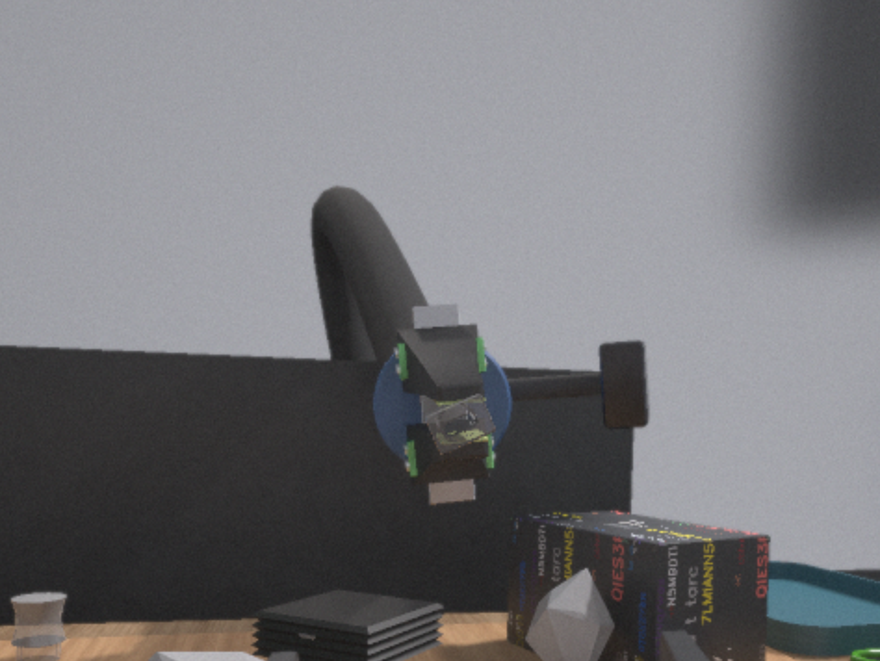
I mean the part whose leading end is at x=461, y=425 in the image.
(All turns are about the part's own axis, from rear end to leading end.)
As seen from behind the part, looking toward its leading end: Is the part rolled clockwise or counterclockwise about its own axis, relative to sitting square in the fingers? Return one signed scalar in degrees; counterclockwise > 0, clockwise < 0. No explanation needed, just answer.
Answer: -18
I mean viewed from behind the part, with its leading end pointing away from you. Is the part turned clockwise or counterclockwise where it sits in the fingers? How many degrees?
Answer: 18° clockwise
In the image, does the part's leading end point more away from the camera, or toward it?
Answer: Toward
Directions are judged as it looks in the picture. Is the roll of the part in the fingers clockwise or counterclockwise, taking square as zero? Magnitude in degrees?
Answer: 18° counterclockwise
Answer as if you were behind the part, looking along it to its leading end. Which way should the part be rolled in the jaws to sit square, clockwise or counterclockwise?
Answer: Counterclockwise
